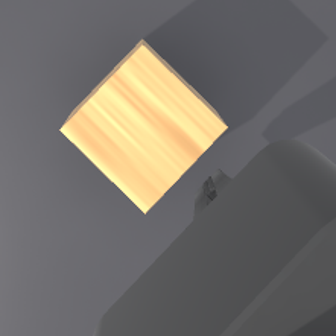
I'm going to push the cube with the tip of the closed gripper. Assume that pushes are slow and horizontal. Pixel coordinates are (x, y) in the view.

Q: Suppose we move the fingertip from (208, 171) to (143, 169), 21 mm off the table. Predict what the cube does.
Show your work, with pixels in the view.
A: In the view, it goes mostly left.
The center of mass is at (143, 119).
The push's line passes below the center of mass.
Pushing left, below the center of mass, turns it clockwise.
Answer: It slides, and turns clockwise by about 20° (seen from above).
